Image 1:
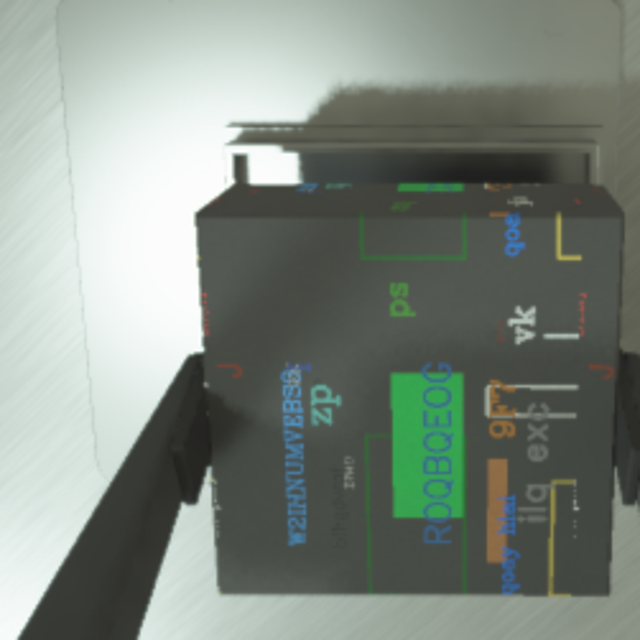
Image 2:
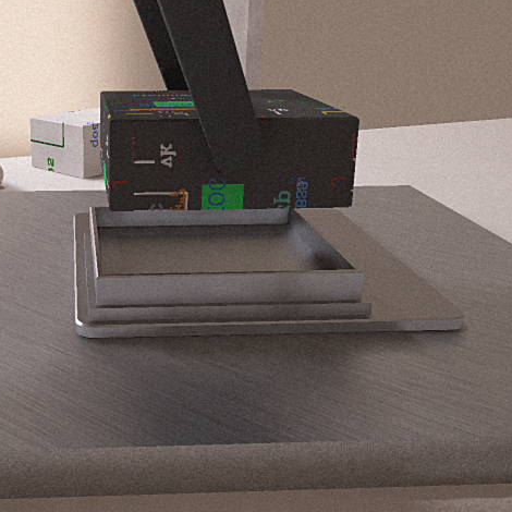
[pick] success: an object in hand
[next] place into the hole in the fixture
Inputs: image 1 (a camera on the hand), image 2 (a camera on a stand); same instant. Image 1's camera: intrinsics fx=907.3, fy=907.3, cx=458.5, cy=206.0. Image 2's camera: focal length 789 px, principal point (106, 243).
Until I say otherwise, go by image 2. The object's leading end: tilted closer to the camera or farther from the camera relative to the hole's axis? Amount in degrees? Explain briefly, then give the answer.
Leading end at (210, 182)
10 mm back along its center line: (211, 146)
If it were straight, that would be at (211, 146)
The difference has a component of 0.0 px farther from the camera
At about 0.69 px/mm, that's 0.0 / 0.69 = 0.0 mm
Its rear end leans asin(0.0 / 10) = 0° that way
So: 0°
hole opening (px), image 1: (412, 323)
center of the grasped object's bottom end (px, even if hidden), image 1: (418, 357)
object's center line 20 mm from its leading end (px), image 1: (411, 409)
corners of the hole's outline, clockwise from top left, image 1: (231, 153), (590, 153), (580, 481), (248, 481)
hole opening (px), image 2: (208, 234)
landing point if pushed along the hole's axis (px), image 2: (208, 236)
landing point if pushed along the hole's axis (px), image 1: (422, 325)
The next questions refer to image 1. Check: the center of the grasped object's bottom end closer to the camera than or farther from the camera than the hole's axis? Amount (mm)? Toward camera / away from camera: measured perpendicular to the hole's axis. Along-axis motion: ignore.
0.0 mm
